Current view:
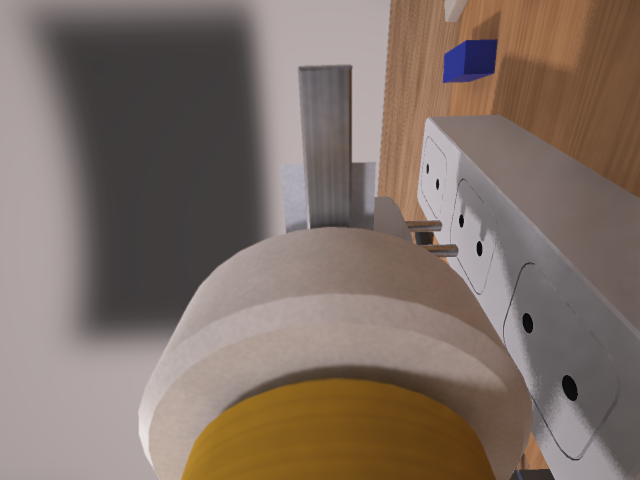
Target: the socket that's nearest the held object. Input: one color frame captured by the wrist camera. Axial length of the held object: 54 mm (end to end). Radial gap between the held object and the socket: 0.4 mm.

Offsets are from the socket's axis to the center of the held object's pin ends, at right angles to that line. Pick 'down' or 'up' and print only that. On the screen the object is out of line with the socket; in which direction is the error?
down
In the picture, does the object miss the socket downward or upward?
It misses downward in the picture.
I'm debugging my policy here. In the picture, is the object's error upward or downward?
Downward
